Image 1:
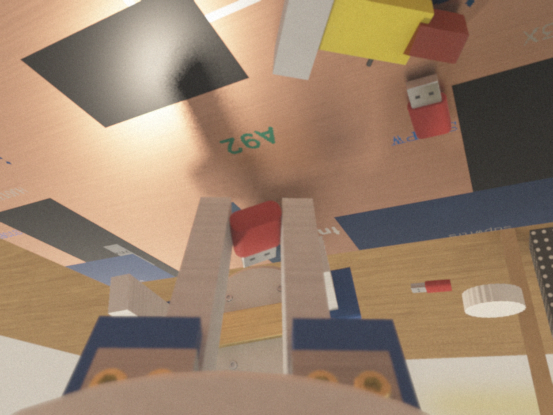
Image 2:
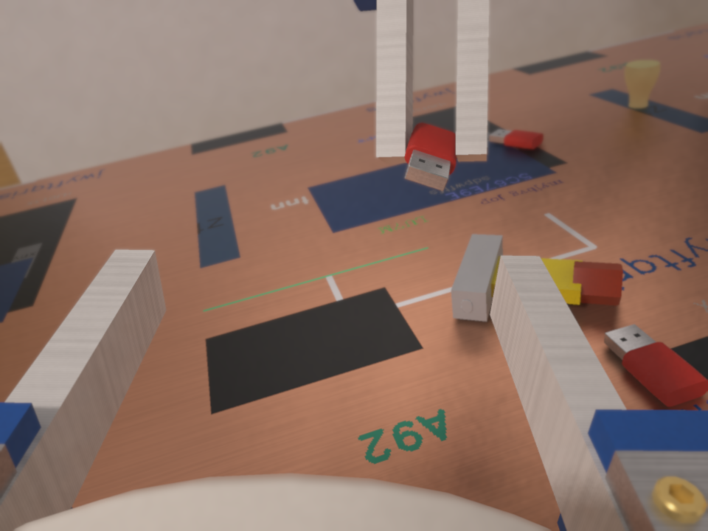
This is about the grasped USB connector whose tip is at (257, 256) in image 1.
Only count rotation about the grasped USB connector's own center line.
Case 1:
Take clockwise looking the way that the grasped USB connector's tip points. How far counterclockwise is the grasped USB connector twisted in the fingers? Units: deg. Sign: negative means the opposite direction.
21
